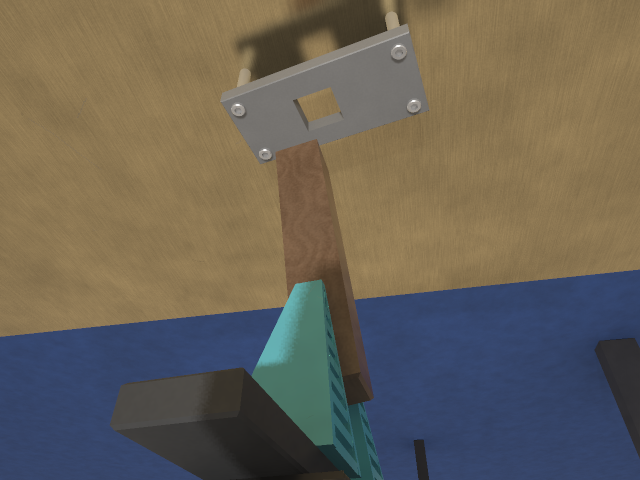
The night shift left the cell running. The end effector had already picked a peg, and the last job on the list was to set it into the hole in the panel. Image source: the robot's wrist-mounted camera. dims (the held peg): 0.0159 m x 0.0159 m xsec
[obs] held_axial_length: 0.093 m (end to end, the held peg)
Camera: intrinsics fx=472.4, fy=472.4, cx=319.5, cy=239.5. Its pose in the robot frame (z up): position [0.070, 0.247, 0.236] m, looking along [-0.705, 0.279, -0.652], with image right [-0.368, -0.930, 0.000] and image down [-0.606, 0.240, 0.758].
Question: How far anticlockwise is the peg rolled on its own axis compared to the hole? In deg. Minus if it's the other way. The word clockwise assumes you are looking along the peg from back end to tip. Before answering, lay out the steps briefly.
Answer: Across its tip, its midline runs from (284, 165) to (320, 154)
Matched to the hole, that would run from (285, 167) to (319, 153)
So it's rolled about 5° clockwise
So: -5
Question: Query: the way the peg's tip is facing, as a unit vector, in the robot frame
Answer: [0.02, 0.12, -0.99]
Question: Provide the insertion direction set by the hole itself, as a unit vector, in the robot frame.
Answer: [0.00, 0.00, -1.00]
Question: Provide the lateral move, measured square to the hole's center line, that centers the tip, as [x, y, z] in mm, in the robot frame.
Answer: [-0.1, -6.6, 0.0]
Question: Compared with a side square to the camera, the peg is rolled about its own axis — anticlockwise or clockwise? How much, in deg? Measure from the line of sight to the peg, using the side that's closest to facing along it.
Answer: 11° anticlockwise
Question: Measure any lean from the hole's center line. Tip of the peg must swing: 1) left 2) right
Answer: 2
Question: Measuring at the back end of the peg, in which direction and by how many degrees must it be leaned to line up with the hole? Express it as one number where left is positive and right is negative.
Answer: +7°
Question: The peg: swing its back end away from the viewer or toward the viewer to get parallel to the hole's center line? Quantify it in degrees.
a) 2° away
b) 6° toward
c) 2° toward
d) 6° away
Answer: a
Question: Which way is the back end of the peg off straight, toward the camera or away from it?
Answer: Toward the camera, by 2°.
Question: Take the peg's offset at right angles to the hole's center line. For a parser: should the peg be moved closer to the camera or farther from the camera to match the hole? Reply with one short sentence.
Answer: It should be moved closer to the camera.
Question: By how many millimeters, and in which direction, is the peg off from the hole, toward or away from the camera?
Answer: 2.6 mm away from the camera
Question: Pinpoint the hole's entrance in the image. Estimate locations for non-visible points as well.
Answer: (318, 110)
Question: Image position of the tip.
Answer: (302, 160)
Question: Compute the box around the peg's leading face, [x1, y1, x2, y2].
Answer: [278, 139, 325, 179]
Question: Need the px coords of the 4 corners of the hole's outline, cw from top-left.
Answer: (292, 100), (330, 87), (344, 119), (308, 131)
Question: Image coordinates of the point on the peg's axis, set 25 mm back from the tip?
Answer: (309, 205)
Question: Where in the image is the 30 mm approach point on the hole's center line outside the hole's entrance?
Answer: (318, 156)
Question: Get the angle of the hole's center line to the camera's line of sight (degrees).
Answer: 34
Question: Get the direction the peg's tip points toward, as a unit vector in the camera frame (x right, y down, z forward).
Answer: [-0.12, -0.74, 0.67]
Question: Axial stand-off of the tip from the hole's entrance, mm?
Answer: 29.1 mm
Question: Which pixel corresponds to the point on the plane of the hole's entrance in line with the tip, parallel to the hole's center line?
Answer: (304, 115)
